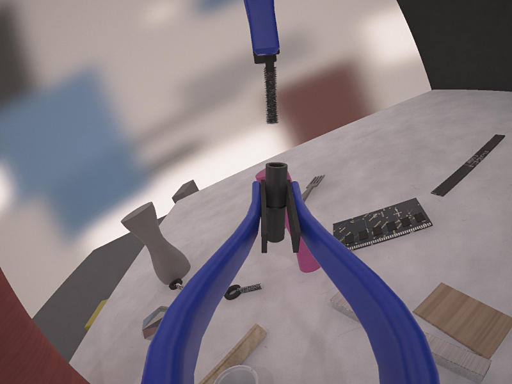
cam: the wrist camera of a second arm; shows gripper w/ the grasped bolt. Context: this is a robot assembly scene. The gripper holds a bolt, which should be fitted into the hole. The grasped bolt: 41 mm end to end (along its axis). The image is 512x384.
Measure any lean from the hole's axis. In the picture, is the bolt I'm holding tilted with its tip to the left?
No
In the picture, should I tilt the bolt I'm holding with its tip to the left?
Yes
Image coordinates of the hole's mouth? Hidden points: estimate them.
(276, 164)
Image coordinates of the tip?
(272, 123)
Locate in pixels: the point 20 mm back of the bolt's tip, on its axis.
(270, 78)
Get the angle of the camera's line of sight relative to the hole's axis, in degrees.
75
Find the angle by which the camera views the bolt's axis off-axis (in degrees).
85
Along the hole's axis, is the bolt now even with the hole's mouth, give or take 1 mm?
no
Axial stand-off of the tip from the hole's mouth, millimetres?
19 mm
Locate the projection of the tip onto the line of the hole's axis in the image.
(277, 123)
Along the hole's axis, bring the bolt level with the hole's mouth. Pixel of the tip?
(271, 164)
